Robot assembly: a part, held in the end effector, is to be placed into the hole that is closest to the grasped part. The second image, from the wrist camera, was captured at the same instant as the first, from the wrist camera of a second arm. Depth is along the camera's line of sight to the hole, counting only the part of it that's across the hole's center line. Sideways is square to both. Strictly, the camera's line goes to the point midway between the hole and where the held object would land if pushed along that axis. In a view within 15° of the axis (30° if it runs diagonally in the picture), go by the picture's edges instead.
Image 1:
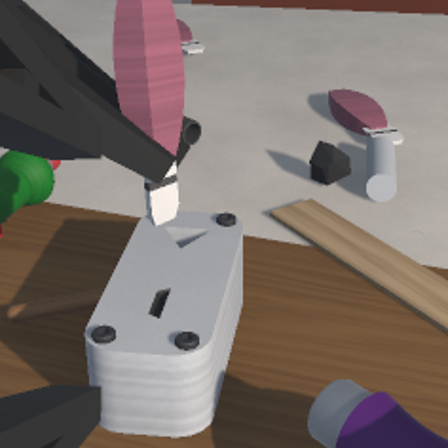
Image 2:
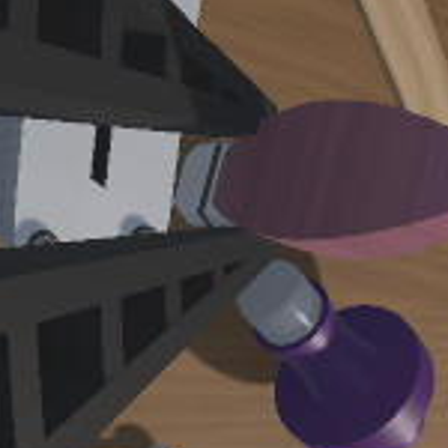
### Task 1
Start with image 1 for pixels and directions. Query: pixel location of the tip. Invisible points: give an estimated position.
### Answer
(163, 221)
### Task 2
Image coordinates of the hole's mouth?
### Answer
(159, 302)
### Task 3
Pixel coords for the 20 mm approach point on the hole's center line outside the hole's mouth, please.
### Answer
(155, 234)
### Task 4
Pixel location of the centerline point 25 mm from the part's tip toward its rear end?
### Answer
(154, 119)
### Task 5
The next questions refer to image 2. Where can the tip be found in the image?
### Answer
(184, 180)
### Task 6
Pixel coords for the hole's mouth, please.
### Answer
(101, 147)
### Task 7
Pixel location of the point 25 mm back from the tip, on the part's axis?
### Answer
(274, 180)
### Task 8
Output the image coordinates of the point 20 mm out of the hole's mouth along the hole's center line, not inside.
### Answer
(160, 174)
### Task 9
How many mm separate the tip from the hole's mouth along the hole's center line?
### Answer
23.7 mm
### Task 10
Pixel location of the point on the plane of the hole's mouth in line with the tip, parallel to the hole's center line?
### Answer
(112, 147)
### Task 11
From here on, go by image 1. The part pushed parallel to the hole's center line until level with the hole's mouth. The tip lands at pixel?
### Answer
(167, 303)
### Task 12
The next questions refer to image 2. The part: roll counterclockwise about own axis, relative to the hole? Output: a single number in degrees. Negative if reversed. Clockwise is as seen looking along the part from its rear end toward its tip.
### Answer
-18
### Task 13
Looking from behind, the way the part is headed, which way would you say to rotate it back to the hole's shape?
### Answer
Counterclockwise.
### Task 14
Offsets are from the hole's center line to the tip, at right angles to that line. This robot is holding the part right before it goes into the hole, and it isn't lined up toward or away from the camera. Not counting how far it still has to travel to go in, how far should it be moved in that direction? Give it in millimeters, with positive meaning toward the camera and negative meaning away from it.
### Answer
+1.9 mm
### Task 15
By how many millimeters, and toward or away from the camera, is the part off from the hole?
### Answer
1.9 mm away from the camera.
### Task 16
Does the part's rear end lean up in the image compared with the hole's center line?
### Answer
yes
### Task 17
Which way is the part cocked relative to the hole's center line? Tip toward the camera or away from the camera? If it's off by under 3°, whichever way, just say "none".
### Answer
away
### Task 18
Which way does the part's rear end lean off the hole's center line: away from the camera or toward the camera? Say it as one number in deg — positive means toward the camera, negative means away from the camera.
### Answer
+10
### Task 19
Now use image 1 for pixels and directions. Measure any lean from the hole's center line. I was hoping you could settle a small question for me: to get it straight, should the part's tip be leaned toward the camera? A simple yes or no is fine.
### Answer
No
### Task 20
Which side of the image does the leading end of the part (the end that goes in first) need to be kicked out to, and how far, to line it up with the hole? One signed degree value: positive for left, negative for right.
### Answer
2°
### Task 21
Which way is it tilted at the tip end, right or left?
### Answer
right
